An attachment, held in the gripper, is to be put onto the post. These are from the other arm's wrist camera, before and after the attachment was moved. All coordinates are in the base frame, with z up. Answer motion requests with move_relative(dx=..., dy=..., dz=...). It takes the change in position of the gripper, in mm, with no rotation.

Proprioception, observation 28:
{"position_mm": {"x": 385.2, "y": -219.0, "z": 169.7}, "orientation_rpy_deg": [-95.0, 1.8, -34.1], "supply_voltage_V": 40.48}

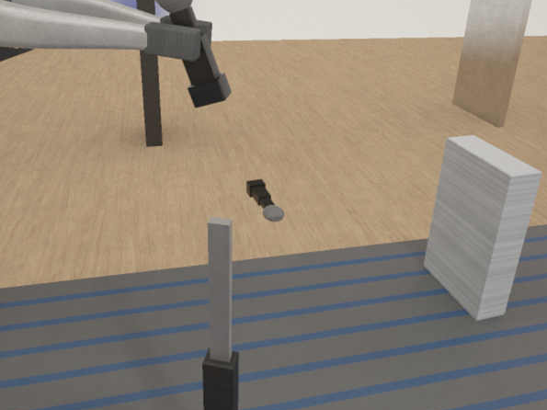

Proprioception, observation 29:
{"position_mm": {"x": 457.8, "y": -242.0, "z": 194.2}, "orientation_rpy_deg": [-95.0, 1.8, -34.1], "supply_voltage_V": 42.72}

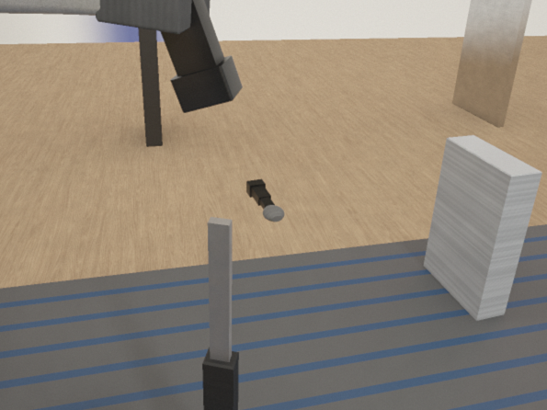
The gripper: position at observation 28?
{"x": 385.2, "y": -219.0, "z": 169.7}
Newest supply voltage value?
42.72 V
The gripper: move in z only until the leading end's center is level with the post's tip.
move_relative(dx=0.0, dy=0.0, dz=-31.9)
